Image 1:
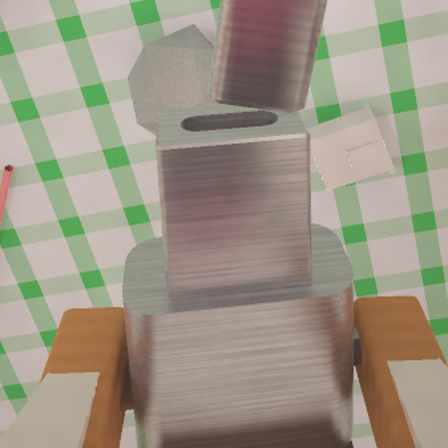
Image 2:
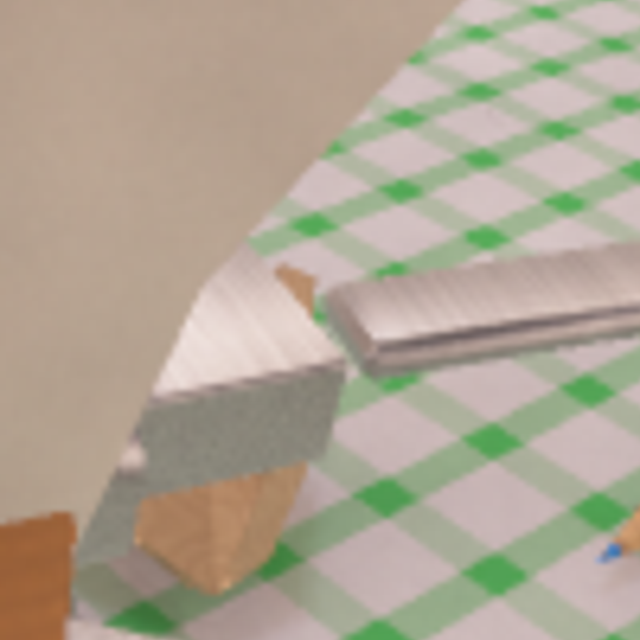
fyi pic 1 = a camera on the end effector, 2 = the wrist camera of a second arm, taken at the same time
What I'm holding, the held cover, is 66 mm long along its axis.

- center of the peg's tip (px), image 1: (255, 104)
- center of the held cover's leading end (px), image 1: (229, 120)
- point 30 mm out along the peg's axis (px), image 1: (215, 325)
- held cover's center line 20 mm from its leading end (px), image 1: (237, 282)
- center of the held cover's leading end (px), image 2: (285, 345)
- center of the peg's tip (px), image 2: (342, 333)
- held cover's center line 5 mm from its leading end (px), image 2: (223, 357)
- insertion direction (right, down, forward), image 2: [0.94, -0.15, 0.32]
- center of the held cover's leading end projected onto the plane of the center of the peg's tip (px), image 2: (330, 338)
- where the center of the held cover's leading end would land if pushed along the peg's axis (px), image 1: (234, 92)

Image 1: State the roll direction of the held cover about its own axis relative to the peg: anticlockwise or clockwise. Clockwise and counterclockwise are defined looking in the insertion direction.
clockwise

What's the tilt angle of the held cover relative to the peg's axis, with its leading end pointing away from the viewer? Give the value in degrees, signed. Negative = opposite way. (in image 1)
5

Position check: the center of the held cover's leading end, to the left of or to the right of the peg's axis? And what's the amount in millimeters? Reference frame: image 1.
2.4 mm left

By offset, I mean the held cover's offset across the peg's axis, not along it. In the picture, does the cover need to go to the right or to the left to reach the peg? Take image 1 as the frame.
It needs to go to the right.

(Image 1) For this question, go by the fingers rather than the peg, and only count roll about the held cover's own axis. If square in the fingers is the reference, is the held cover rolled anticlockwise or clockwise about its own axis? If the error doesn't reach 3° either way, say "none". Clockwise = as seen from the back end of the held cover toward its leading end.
clockwise

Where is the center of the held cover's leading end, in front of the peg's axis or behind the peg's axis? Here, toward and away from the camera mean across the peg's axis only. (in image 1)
behind

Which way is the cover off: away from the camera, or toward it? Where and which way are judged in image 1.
away

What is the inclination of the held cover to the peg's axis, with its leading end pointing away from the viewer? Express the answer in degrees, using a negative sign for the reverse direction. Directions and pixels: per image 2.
12

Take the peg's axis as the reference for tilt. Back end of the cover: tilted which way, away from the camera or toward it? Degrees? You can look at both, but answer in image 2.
Toward the camera, 12°
